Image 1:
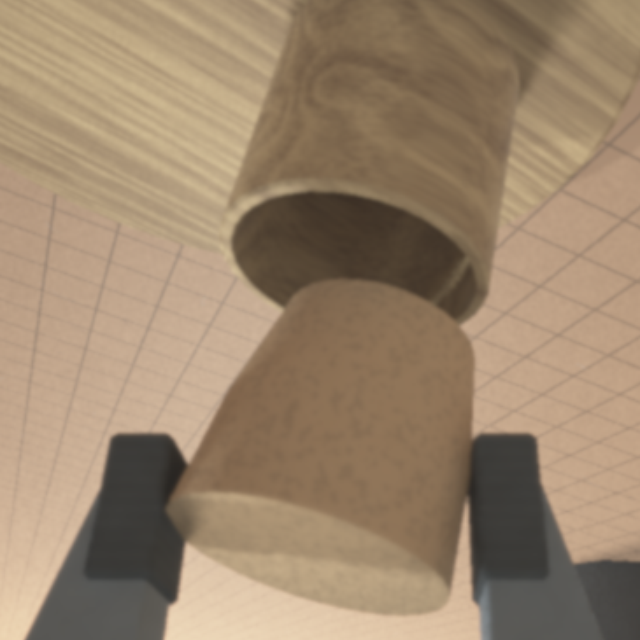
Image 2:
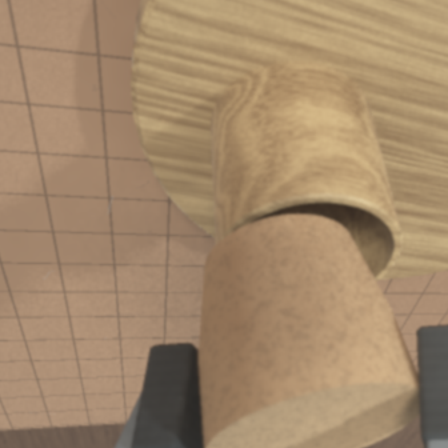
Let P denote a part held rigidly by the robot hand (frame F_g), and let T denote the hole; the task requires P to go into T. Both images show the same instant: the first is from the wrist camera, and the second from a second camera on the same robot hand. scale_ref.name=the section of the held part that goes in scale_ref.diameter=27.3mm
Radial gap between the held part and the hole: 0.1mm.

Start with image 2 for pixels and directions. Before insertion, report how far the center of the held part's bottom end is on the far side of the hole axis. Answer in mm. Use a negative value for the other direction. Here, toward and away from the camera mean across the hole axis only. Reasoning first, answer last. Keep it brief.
Image 2: leading end at (280, 260), hole at (311, 257)
Image 1: leading end at (379, 341), hole at (352, 272)
Let g be the gap along the axis, d the offset away from image 2's camera, and s the offset to the right in image 2
s ≈ -4.8 mm
In image 2 it looks -0.2 mm out along the axis: 0.82 g + 0.58 d + 0.02 s = -0.2
In image 1 it looks 7.0 mm out along the axis: 0.84 g - 0.54 d = 7.0
Solving: g = 4.3 mm, d = -6.3 mm
=> -6.3
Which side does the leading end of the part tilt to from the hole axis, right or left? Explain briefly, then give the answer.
Leading end at (280, 260)
20 mm back along its center line: (308, 383)
If it were straight, that would be at (294, 383)
The difference has a component of 14.6 px right
At about 7.58 px/mm, that's 14.6 / 7.58 = 1.9 mm
Its back end leans asin(1.9 / 20) = 5° that way, so its leading end points left
=> left
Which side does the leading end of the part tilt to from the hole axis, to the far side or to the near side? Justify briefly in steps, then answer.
If it were straight, the part would be seen about 55° from end-on
It's seen about 58° from end-on
Its back end leans 58 - 55 = 3° to the far side, so its leading end points to the near side
=> near side
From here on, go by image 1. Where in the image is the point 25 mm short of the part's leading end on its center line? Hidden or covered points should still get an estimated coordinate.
(311, 545)
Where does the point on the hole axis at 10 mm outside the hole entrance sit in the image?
(333, 350)
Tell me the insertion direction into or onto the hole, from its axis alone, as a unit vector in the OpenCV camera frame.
[0.17, -0.86, 0.48]
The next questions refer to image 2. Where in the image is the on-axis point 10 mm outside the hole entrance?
(319, 310)
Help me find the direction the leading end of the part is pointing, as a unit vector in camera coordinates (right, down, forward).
[-0.26, -0.82, 0.50]
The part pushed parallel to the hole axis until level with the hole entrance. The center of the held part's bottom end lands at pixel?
(278, 238)
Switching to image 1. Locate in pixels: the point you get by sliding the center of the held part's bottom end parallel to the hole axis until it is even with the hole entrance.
(386, 310)
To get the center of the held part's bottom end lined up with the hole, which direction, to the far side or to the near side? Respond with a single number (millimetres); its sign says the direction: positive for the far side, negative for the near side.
-6.4
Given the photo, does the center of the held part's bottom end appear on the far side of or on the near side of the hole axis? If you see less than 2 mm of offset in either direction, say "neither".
far side
